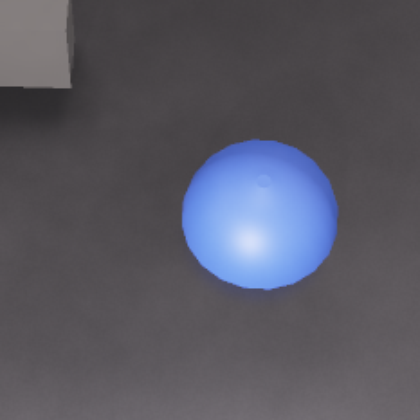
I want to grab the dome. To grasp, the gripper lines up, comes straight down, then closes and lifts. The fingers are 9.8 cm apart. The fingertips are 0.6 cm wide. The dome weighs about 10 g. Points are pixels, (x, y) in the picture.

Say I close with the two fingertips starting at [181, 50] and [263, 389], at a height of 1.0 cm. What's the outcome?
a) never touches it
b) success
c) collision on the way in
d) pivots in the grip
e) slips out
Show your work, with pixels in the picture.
Way in: clear.
The fingers overlap it by 0.9 cm from their tips.
They meet a corner or a slope.
That's too steep for friction to hold.
Answer: e
